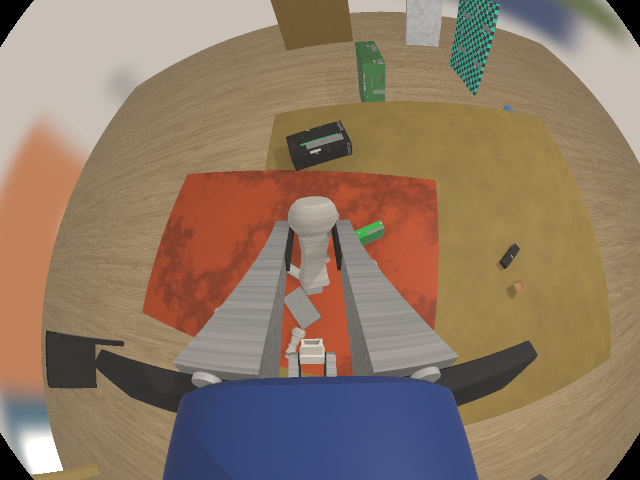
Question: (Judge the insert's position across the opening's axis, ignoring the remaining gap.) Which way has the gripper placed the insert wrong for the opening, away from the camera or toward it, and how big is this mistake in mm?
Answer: Away from the camera, 3.5 mm.

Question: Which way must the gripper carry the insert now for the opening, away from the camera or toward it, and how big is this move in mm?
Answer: Toward the camera, 3.5 mm.

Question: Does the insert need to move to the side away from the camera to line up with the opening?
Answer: No

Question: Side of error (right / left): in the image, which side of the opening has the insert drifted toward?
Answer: Right

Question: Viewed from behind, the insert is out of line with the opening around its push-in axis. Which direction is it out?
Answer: Counterclockwise

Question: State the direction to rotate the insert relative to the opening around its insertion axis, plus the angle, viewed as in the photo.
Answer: clockwise, 12°
